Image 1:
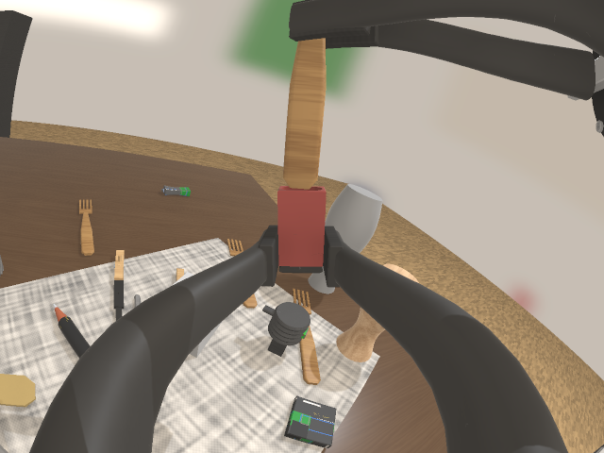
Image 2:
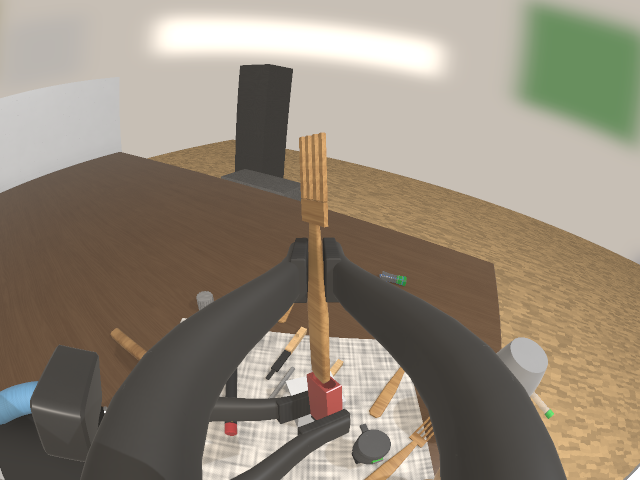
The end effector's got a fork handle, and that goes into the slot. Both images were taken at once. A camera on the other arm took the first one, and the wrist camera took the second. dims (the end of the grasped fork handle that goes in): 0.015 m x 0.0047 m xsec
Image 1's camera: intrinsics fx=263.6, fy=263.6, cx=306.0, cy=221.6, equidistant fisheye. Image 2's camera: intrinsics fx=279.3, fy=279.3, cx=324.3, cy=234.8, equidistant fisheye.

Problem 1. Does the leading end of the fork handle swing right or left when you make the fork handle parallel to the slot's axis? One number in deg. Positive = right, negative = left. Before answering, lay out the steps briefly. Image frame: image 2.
Leading end at (320, 378)
50 mm back along its center line: (317, 302)
If it were straight, that would be at (315, 299)
The difference has a component of 1.7 px right
At about 2.08 px/mm, that's 1.7 / 2.08 = 0.8 mm
Its back end leans asin(0.8 / 50) = 1° that way, so its leading end points left
So: 1

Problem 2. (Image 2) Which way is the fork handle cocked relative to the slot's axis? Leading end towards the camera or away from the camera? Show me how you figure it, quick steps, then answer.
If it were straight, the fork handle would be seen about 50° from end-on
It's seen about 46° from end-on
Its back end leans 50 - 46 = 4° towards the camera, so its leading end points away from the camera
So: Away

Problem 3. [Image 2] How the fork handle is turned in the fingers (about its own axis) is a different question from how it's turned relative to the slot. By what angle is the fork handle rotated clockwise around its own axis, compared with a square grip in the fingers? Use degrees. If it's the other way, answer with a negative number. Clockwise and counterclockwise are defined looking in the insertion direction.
-31

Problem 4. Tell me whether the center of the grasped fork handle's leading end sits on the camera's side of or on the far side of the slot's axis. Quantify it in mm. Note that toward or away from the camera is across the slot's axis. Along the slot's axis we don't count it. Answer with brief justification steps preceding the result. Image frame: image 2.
Image 2: leading end at (320, 378), slot at (323, 379)
Image 1: leading end at (299, 187), slot at (301, 188)
Let g be the gap along the axis, d the offset away from image 2's camera, and s the offset to the right in image 2
s ≈ -1.5 mm
In image 2 it looks 0.6 mm out along the axis: 0.76 g + 0.65 d = 0.6
In image 1 it looks -1.1 mm across the axis (right is positive): -0.86 d + 0.52 s = -1.1
Solving: g = 0.5 mm, d = 0.4 mm
So: Far side, 0.4 mm

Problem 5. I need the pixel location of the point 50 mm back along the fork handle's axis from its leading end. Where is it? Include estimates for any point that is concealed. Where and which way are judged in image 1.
(309, 72)

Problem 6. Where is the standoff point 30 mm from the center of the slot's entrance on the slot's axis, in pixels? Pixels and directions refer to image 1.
(303, 119)

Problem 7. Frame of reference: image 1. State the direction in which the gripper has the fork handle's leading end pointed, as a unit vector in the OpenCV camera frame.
[-0.08, 0.93, 0.35]

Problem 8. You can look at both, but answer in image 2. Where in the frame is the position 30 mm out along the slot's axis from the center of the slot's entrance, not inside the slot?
(320, 335)

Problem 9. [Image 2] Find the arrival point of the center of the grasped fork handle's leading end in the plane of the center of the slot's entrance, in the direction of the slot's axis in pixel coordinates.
(320, 379)

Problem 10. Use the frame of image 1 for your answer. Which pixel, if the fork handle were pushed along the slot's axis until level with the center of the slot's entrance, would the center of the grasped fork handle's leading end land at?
(299, 188)

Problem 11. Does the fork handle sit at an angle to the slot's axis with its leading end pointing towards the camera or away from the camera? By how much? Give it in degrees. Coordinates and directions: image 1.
Away, 1 deg

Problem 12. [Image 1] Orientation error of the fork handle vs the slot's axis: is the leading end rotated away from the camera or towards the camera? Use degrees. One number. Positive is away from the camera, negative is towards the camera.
1

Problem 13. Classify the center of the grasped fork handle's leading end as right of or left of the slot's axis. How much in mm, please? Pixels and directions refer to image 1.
Left, 1.1 mm

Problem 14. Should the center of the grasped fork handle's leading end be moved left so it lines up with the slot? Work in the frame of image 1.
No
